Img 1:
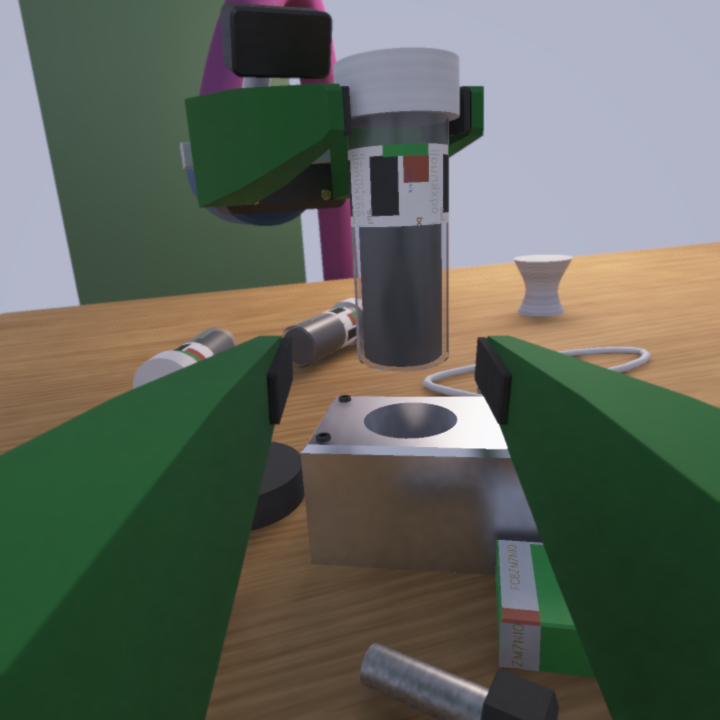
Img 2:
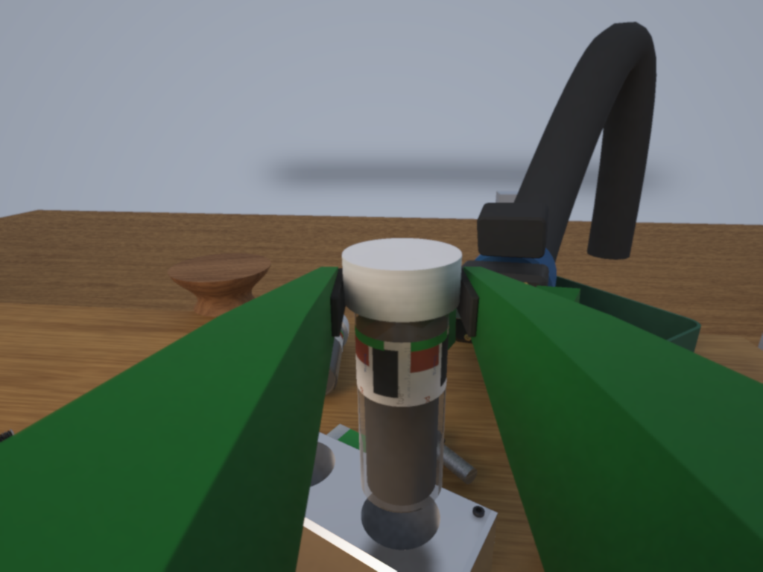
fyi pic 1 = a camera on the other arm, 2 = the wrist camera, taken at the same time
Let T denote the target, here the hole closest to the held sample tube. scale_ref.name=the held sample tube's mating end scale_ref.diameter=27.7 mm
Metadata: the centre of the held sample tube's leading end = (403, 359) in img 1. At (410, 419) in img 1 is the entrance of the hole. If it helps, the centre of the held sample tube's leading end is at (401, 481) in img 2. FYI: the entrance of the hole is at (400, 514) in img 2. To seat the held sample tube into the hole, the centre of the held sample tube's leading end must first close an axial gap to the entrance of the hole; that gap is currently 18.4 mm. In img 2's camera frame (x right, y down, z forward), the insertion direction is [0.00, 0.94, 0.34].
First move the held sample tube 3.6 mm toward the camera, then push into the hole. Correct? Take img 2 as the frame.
Not yet. That move goes the wrong way. Shift the held sample tube 3.6 mm away from the camera. Then guide it straight in.
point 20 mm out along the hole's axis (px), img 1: (408, 356)
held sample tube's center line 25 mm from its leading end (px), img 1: (401, 277)
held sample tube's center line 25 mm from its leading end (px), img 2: (401, 420)
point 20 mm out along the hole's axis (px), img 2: (401, 470)
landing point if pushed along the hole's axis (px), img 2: (400, 522)
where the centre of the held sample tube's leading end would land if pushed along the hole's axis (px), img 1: (405, 415)
